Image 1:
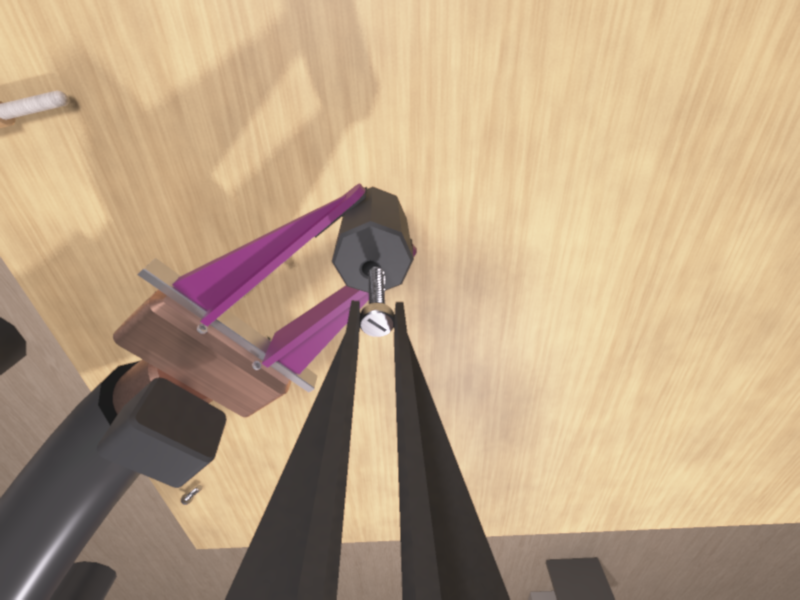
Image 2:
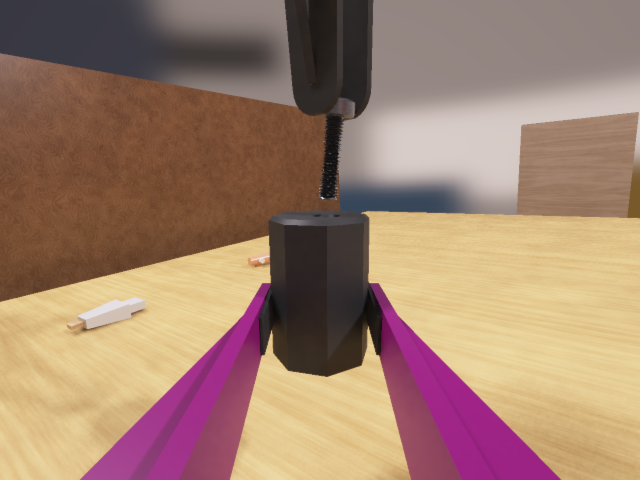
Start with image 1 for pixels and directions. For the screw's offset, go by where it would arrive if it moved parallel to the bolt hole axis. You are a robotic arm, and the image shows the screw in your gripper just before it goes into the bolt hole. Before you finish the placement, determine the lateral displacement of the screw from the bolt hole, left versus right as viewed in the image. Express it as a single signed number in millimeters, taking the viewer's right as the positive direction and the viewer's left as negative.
+2.3 mm
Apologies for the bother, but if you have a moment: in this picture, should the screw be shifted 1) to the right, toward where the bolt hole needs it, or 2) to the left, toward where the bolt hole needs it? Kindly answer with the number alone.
2
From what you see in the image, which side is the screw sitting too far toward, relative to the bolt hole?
The right
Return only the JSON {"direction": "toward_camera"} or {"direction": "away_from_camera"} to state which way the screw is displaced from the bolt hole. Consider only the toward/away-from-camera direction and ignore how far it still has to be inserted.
{"direction": "toward_camera"}
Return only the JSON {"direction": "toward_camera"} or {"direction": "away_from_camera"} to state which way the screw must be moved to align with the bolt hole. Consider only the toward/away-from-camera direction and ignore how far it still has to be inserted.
{"direction": "away_from_camera"}
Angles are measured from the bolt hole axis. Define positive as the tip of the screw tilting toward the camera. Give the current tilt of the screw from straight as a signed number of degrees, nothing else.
6
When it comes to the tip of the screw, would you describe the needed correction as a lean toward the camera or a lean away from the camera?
Away
